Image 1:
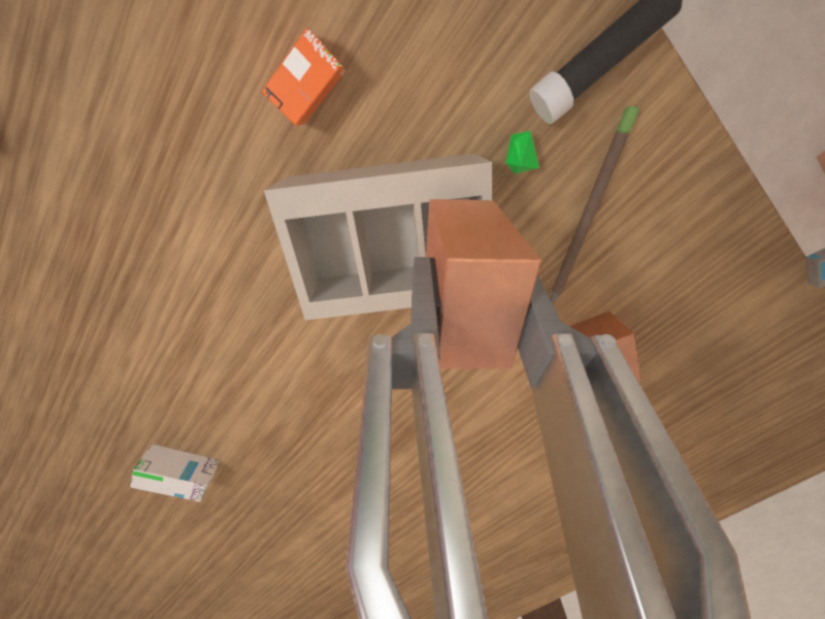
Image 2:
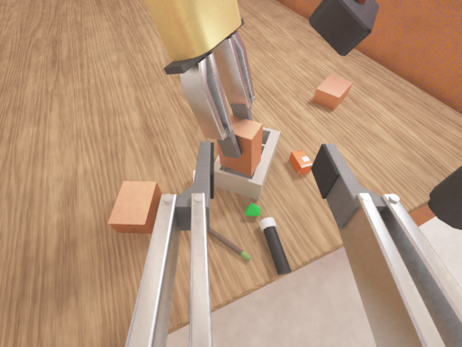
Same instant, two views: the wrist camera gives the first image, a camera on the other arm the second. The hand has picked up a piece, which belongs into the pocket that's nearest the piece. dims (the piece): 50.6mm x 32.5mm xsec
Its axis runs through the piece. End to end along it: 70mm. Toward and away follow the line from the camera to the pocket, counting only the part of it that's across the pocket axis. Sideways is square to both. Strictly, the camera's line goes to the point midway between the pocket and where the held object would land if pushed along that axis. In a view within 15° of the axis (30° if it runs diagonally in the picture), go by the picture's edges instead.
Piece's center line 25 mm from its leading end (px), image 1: [463, 266]
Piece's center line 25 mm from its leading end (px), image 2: [240, 151]
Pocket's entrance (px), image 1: [453, 244]

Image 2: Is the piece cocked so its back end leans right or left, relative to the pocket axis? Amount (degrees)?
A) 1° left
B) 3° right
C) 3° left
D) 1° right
C

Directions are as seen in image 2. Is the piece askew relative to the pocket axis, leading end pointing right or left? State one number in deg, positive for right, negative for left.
3
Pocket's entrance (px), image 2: [239, 166]
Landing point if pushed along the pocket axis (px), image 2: [240, 166]

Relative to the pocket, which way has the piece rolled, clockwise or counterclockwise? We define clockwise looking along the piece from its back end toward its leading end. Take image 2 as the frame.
Clockwise

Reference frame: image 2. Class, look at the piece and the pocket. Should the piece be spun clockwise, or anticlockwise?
anticlockwise
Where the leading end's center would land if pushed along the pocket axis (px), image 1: [453, 240]

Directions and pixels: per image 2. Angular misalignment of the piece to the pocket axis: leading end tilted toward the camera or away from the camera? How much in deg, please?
2° toward

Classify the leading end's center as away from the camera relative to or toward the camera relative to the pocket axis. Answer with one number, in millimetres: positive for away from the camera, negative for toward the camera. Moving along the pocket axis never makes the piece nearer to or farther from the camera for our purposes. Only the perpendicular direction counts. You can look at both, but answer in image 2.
-1
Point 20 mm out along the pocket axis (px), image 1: [459, 257]
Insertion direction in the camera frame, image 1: [-0.05, -0.50, 0.86]
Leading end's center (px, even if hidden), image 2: [240, 163]
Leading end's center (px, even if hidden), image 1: [455, 245]
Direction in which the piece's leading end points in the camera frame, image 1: [-0.04, -0.56, 0.83]
